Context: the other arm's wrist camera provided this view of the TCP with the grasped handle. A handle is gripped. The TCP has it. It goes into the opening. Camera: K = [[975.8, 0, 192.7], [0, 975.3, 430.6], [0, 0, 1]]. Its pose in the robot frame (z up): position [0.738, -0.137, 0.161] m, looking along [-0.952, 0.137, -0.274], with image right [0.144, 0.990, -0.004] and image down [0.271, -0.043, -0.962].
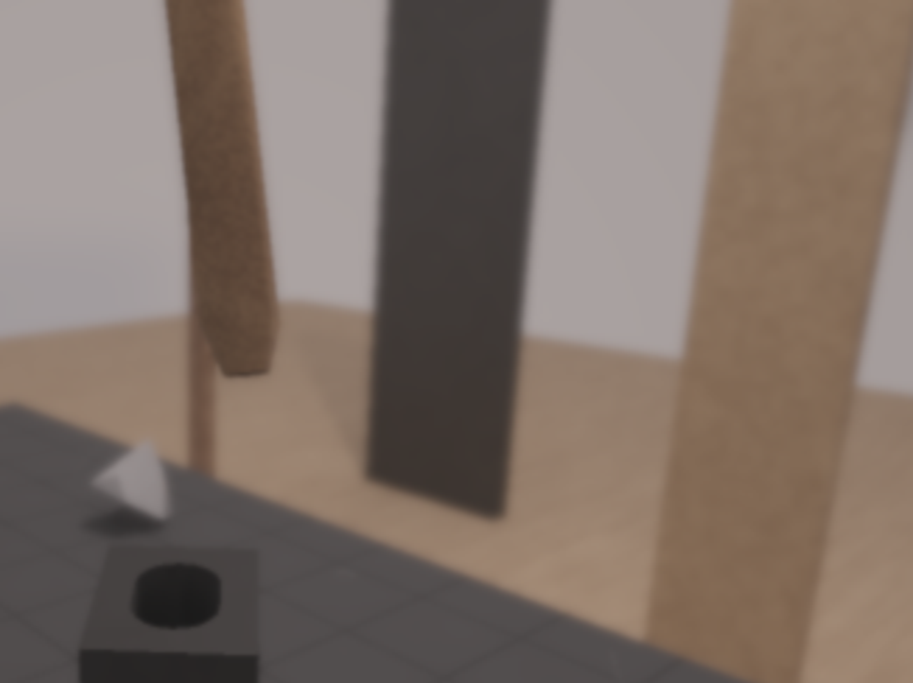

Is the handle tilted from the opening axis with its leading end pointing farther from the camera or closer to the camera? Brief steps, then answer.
If it were straight, the handle would be seen about 73° from end-on
It's seen about 95° from end-on
Its rear end leans 95 - 73 = 22° farther from the camera, so its leading end points closer to the camera
So: Closer
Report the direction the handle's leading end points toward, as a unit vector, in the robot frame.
[0.31, 0.06, -0.95]
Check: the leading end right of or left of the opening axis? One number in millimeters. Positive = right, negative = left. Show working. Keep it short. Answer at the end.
Leading end at (246, 374), opening at (176, 594)
Gap along the axis ≈ 20.8 mm
Pushed straight in, it lands at (240, 599)
Its miss has a component of 64.2 px right
Scale that way ≈ 11.24 px/mm
Offset = 64.2 / 11.24 = 5.7 mm
So: 5.7
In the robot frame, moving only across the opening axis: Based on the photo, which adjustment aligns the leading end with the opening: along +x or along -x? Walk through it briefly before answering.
Move right ≈ -5.7 mm, along [0.16, 0.99, -0.01]
Move farther from the camera ≈ 0.8 mm, along [-0.98, 0.16, 0.09]
x: -5.7 × 0.16 + 0.8 × -0.98 = -1.7 mm
So: -x
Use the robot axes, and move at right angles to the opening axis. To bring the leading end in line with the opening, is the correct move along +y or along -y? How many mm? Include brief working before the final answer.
Move right ≈ -5.7 mm, along [0.16, 0.99, -0.01]
Move farther from the camera ≈ 0.8 mm, along [-0.98, 0.16, 0.09]
y: -5.7 × 0.99 + 0.8 × 0.16 = -5.5 mm
So: -y, 5.5 mm
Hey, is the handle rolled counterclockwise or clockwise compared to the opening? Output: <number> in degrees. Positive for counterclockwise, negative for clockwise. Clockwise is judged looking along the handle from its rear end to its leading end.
-10
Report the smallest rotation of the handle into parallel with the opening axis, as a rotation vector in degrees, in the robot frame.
[-3, 23, 0]
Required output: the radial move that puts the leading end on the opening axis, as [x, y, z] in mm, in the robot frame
[-1.7, -5.5, 0.1]
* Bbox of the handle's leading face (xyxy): [222, 370, 270, 378]
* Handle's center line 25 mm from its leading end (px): (213, 71)
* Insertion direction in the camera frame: [-0.01, 0.93, 0.36]
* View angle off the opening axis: 60°
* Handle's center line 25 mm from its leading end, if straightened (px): (255, 42)
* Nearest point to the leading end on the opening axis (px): (176, 371)
